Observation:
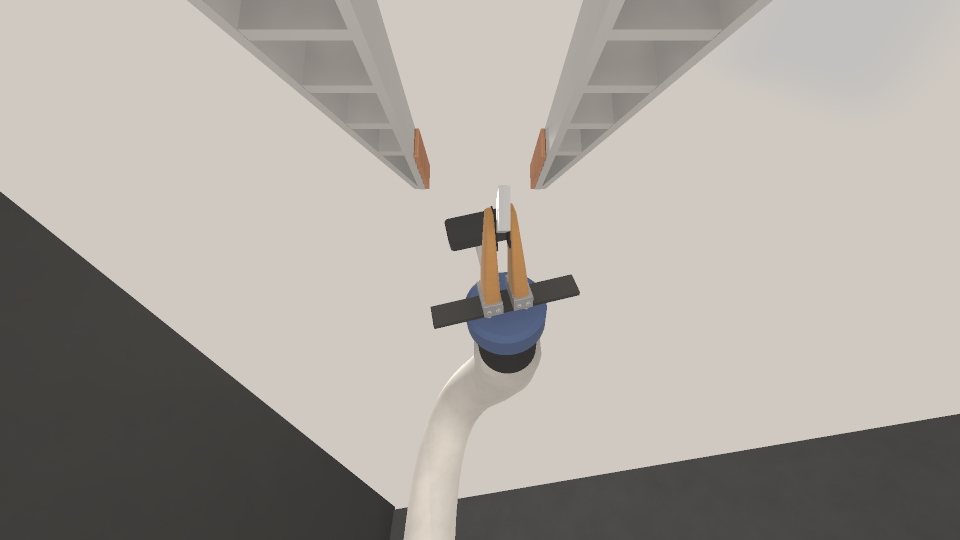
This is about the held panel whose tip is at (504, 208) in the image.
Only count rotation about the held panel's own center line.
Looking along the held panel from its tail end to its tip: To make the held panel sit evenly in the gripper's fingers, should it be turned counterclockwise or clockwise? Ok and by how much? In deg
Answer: 12.1 degrees clockwise
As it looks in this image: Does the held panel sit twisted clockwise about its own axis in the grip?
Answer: yes
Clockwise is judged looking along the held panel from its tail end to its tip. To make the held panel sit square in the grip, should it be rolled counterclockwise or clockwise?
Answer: clockwise
